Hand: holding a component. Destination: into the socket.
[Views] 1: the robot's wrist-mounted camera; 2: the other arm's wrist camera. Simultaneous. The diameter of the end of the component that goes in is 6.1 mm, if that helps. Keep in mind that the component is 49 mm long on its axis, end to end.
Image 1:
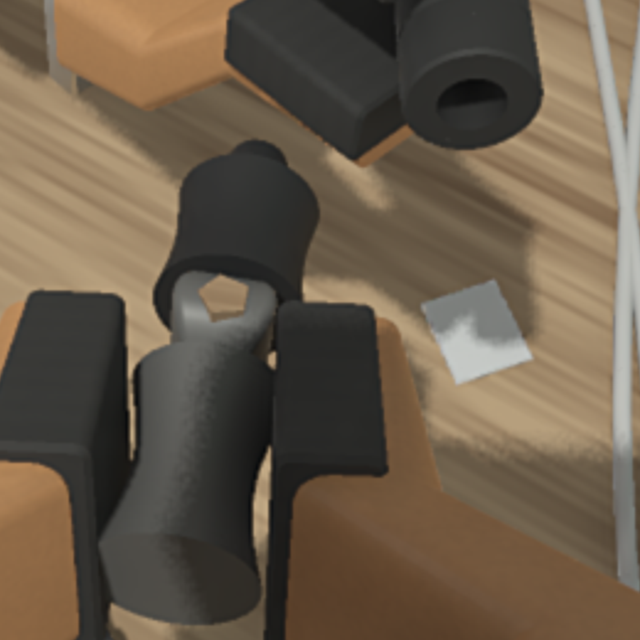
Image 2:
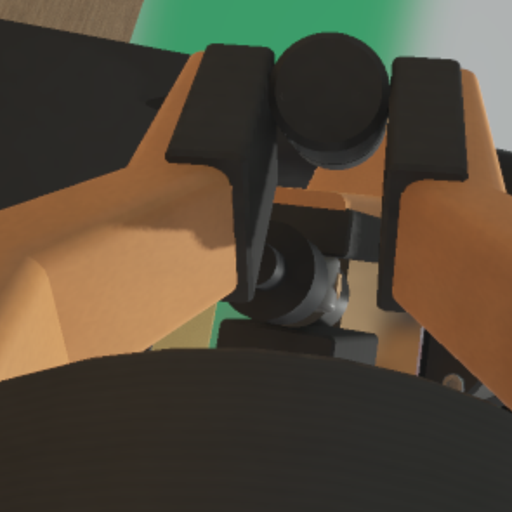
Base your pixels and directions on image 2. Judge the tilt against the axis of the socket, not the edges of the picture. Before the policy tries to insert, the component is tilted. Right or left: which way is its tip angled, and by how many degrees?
Left, 6 degrees

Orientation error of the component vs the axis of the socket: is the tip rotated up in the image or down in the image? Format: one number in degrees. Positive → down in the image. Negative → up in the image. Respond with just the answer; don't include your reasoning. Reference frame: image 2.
-8

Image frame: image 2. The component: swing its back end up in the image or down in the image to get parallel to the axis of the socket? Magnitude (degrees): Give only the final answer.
Up, 8°

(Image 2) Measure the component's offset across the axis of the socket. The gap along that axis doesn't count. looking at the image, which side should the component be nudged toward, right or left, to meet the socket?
right

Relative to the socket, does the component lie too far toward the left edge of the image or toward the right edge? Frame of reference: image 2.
It lies too far toward the left edge.

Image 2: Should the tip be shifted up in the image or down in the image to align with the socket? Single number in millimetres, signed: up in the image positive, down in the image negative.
20

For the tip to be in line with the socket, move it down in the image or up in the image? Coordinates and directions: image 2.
Up
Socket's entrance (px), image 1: [472, 104]
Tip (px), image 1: [258, 161]
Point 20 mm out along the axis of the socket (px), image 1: [490, 267]
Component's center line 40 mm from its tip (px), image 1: [191, 485]
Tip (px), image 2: [255, 263]
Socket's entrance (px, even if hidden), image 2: [337, 120]
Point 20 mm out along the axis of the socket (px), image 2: [341, 138]
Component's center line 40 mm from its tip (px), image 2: [305, 289]
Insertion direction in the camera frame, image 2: [0.04, -0.17, -0.98]
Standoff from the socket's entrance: 1 mm
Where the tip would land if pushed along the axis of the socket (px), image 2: [254, 263]
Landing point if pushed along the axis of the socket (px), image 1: [258, 155]
